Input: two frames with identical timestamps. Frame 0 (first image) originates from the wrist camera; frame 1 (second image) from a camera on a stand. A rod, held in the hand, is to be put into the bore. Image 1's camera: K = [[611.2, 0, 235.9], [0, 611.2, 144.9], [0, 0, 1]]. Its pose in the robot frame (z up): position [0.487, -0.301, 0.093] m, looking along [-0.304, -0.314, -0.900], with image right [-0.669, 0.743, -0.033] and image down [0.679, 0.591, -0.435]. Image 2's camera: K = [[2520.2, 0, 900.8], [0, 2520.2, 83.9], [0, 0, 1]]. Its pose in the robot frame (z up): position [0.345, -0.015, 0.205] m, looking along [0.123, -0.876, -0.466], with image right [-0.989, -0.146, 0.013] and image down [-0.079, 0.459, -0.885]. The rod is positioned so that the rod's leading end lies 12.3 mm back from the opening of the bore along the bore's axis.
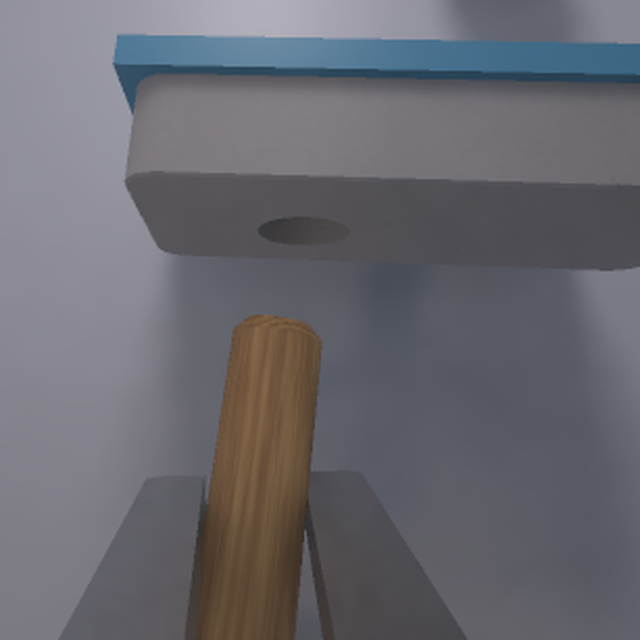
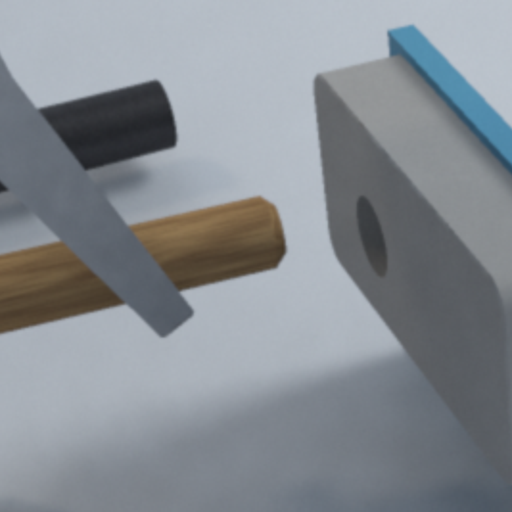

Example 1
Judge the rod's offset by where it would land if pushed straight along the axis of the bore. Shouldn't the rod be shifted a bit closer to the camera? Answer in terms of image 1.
No

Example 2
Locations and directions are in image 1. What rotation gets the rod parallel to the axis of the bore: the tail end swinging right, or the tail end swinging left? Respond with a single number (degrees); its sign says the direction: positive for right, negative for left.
6

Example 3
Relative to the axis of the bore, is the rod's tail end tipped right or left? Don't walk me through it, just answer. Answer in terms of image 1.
Left

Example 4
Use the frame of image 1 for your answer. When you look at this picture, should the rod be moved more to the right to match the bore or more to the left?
right
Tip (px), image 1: (279, 321)
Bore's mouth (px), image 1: (303, 232)
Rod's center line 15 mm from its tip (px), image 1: (262, 459)
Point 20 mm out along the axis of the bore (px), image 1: (303, 393)
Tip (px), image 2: (279, 229)
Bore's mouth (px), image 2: (371, 236)
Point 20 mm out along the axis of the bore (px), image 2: (236, 273)
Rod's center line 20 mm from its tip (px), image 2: (137, 262)
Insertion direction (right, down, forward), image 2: [0.86, -0.23, 0.46]
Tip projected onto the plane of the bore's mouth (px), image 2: (362, 207)
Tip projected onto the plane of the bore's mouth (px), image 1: (280, 223)

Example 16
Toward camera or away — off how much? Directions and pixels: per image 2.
1 mm away from the camera.

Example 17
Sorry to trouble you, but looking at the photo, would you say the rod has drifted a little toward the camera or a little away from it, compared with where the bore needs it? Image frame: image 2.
away
